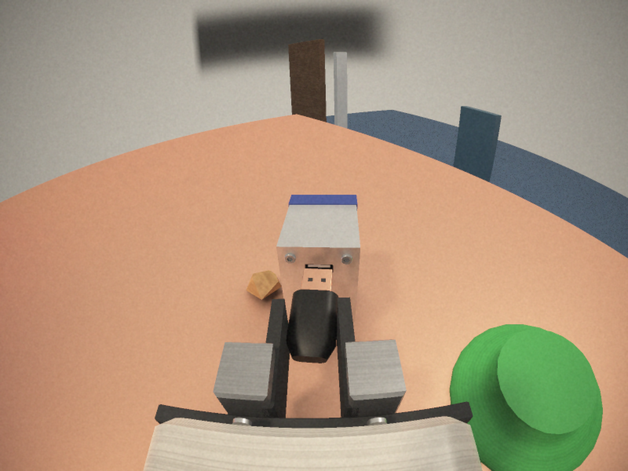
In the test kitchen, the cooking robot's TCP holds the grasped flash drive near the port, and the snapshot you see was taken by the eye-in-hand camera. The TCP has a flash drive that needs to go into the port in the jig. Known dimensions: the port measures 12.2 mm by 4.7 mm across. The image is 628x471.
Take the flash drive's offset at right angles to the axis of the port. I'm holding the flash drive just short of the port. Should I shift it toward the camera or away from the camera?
I should shift it away from the camera.
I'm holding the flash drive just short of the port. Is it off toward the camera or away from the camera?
It's off toward the camera.
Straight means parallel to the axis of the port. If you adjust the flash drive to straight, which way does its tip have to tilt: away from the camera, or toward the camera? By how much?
Away from the camera, 14 degrees
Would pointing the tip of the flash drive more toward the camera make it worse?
Yes
